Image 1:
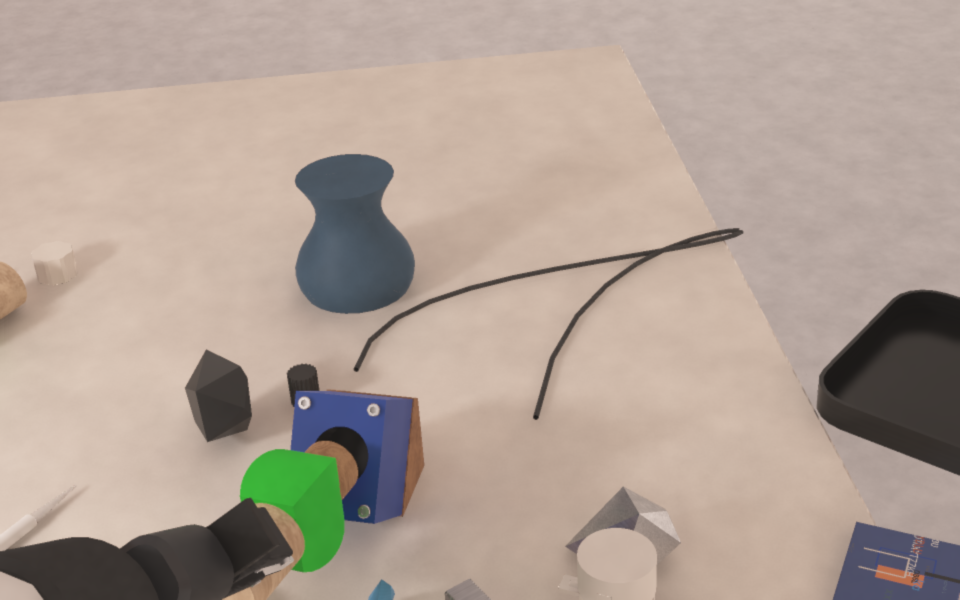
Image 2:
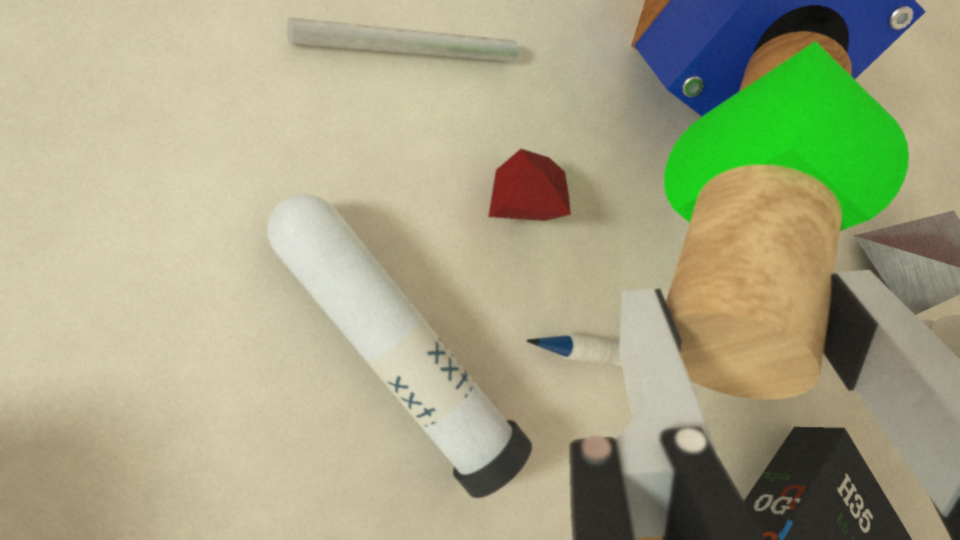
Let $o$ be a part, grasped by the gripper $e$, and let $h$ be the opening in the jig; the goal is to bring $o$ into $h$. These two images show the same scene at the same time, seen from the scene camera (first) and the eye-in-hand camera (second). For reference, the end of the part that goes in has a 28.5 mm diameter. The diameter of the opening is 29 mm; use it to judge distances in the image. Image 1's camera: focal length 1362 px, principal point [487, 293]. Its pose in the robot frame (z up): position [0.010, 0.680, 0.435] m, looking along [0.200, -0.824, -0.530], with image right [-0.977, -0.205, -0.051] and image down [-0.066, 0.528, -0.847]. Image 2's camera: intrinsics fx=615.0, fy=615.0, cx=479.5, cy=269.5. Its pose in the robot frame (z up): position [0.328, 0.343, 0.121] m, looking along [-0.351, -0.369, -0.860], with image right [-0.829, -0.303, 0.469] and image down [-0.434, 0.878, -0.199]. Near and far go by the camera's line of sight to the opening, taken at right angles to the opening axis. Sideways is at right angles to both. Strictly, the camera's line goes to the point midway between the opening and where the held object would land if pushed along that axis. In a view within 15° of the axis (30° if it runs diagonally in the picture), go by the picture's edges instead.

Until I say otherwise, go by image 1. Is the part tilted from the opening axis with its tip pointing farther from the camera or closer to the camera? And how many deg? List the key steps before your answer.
Tip at [332, 464]
50 mm back along its center line: [281, 523]
If it were straight, that would be at [296, 470]
The difference has a component of 28.0 px farther from the camera
At about 2.09 px/mm, that's 28.0 / 2.09 = 13.4 mm
Its back end leans asin(13.4 / 50) = 16° that way, so its tip points closer to the camera
So: 16° closer
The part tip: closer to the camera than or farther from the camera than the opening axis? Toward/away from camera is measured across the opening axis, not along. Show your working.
Image 1: tip at [332, 464], opening at [340, 455]
Image 2: tip at [796, 72], opening at [799, 55]
Let g be the gap along the axis, d the offset away from image 1's camera, and s the offset downward in image 1
s ≈ 3.8 mm
In image 1 it looks 4.0 mm out along the axis: 0.32 g + 0.95 d - 0.01 s = 4.0
In image 2 it looks 2.7 mm out along the axis: 0.52 g - 0.84 d + 0.14 s = 2.7
Solving: g = 7.1 mm, d = 1.8 mm
So: farther
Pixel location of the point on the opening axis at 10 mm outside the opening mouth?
[333, 456]
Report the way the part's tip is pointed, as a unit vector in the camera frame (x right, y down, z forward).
[0.37, -0.43, 0.82]
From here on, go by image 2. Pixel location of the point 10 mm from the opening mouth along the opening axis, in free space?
[814, 65]
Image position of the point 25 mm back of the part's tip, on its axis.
[784, 126]
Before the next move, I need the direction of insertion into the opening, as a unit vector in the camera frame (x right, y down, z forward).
[-0.01, -0.59, 0.81]
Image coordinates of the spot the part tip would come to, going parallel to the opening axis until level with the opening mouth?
[786, 64]
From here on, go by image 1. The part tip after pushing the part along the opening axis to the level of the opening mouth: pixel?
[337, 464]
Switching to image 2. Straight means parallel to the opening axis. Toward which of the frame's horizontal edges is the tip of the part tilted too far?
Toward the top edge
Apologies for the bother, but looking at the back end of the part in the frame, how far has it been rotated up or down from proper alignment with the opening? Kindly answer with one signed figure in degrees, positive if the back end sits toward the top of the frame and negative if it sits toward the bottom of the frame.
-29°
